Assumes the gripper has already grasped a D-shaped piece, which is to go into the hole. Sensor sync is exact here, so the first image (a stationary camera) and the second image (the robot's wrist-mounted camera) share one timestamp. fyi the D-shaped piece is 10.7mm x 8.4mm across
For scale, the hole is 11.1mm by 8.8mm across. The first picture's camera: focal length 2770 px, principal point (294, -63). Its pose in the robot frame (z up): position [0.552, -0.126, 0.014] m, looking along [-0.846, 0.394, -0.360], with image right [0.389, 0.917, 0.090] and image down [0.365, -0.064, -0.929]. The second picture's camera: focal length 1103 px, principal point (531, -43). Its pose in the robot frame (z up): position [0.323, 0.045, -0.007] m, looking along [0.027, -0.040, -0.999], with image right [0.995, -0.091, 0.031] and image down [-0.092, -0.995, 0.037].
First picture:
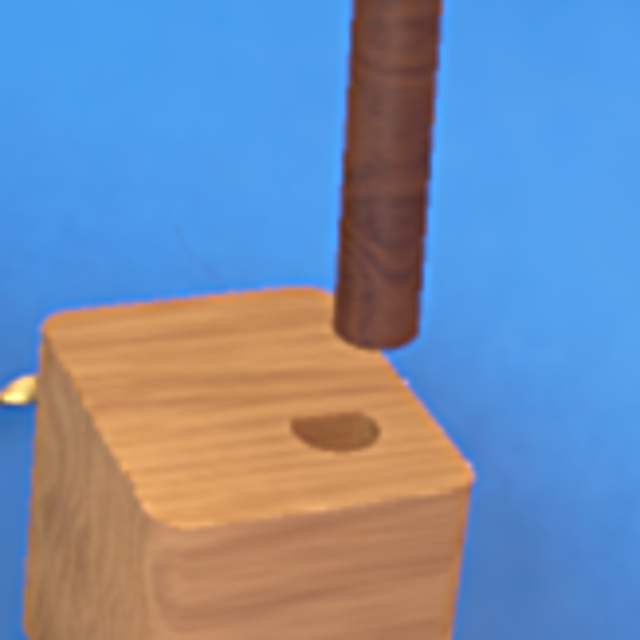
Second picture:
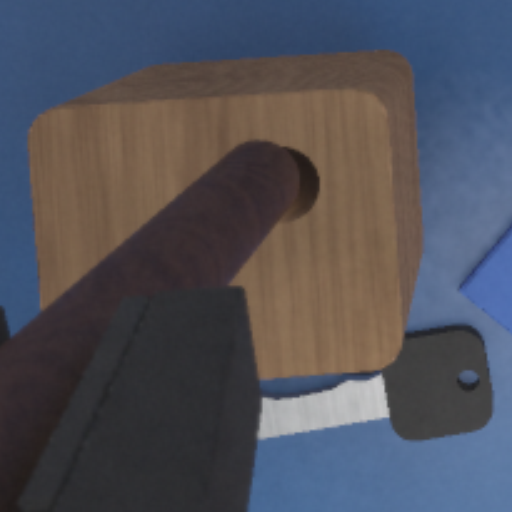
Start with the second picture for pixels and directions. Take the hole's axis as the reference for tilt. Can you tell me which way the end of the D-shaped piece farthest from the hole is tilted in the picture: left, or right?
Left

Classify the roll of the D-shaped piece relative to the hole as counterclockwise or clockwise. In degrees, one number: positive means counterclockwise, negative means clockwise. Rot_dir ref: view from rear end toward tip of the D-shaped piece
0.0

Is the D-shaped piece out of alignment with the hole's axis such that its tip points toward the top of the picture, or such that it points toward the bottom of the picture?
Up

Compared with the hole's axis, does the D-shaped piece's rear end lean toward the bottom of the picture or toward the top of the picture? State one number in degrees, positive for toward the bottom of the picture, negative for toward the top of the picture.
1.7

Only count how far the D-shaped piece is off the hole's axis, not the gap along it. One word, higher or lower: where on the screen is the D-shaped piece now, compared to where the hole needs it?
higher

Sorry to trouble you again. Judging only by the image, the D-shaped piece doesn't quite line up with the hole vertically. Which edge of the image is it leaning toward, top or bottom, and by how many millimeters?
Top, 4 mm
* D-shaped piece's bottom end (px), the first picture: (375, 333)
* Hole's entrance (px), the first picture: (335, 428)
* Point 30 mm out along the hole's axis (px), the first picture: (359, 210)
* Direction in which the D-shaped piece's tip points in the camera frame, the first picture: [-0.05, 0.94, 0.33]
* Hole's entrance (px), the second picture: (280, 184)
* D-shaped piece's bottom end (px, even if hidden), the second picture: (260, 178)
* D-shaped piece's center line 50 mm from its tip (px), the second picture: (111, 333)
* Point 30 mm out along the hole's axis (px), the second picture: (230, 247)
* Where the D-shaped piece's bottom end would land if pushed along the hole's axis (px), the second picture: (279, 157)
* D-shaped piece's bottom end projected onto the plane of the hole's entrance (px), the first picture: (365, 425)
